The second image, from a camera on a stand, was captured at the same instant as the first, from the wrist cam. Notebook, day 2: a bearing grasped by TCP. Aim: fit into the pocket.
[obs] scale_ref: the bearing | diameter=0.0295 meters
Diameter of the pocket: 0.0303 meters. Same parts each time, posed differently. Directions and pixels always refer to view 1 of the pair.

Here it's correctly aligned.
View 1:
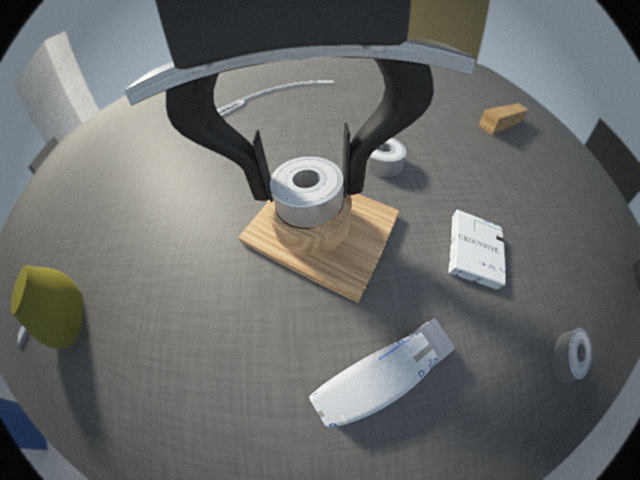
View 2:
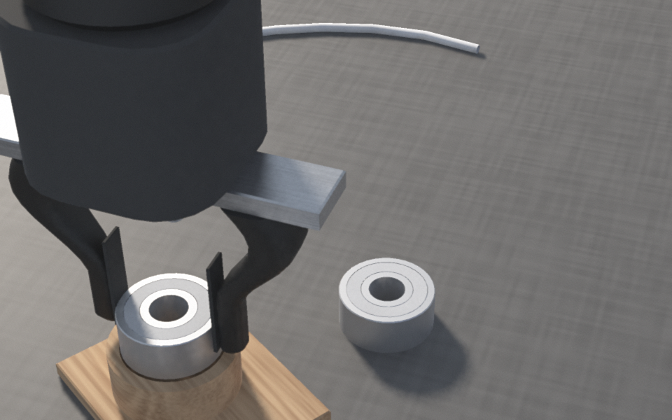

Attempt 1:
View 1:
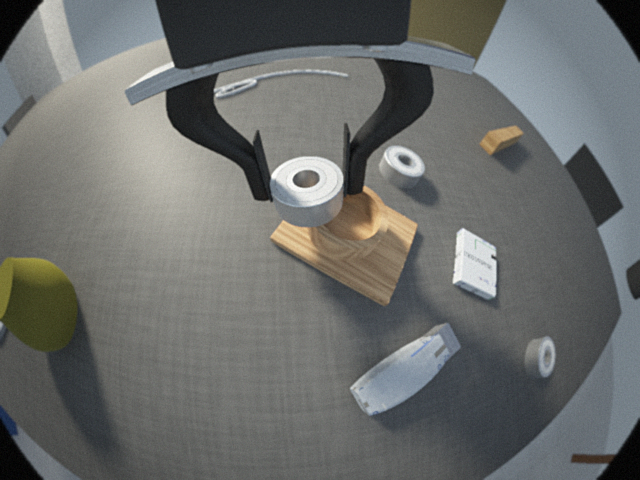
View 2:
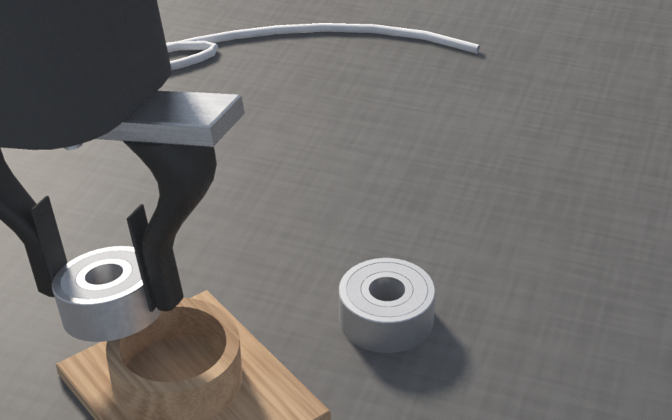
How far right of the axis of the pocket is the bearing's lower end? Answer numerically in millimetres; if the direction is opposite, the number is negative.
-19.3
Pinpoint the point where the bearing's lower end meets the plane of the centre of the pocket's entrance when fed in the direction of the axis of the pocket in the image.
(307, 205)
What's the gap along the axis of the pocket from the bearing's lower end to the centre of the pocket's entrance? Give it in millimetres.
4.2 mm

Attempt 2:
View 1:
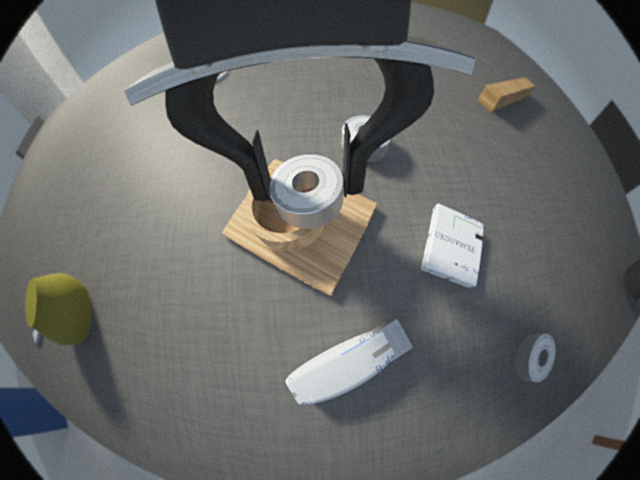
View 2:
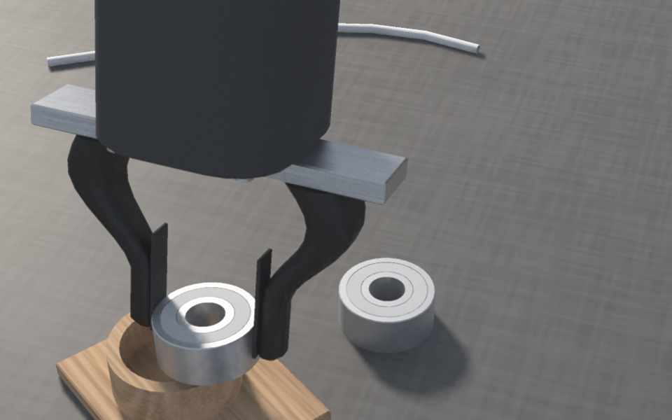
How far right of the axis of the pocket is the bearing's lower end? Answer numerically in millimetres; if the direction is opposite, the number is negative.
11.4
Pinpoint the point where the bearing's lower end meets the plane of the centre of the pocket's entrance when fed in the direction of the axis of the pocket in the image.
(309, 200)
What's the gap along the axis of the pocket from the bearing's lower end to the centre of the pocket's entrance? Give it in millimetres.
1.5 mm

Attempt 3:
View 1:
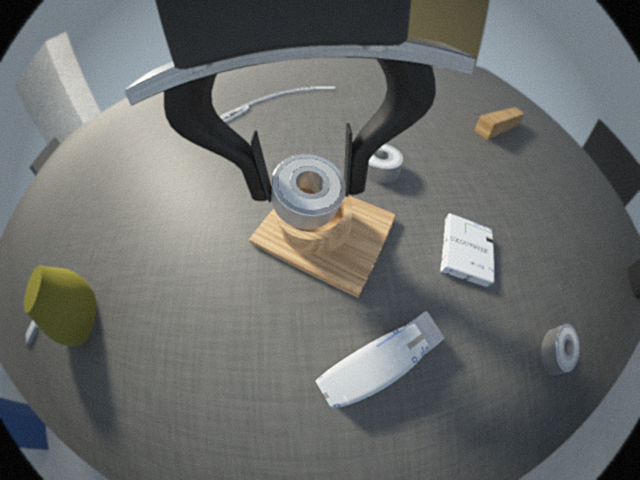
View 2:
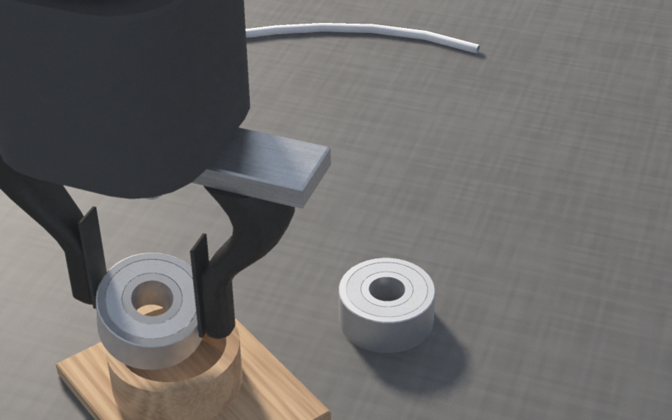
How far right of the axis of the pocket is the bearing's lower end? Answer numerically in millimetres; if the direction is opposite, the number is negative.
-3.5
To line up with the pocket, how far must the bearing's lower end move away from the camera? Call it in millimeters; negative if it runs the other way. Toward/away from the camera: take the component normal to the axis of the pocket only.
4.3
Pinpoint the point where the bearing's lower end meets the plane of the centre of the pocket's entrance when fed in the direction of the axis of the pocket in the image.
(307, 214)
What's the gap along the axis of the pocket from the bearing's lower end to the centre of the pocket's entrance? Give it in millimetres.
11.1 mm

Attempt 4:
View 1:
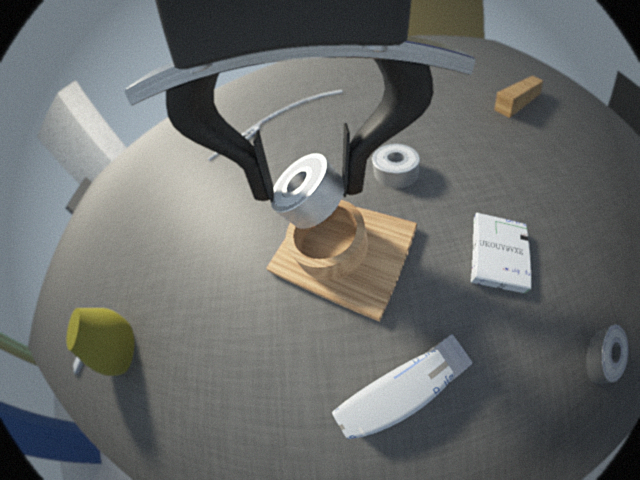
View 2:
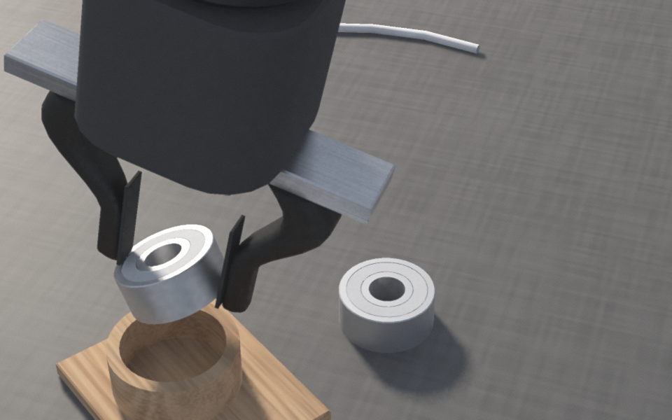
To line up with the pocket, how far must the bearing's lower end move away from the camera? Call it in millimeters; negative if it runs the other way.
-6.8
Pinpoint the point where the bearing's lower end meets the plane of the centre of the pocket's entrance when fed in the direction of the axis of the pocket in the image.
(323, 217)
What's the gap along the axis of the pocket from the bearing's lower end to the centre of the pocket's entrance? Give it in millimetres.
13.7 mm
